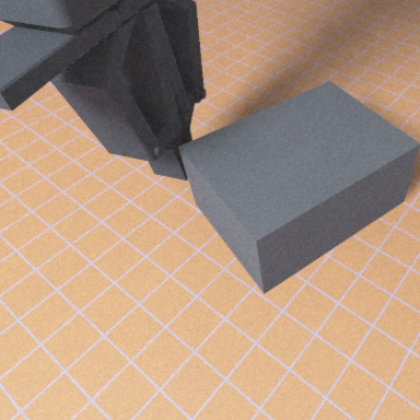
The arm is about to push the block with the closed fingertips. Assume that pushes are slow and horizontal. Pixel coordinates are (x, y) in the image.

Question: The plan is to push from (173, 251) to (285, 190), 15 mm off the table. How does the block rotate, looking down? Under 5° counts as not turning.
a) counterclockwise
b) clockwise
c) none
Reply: c
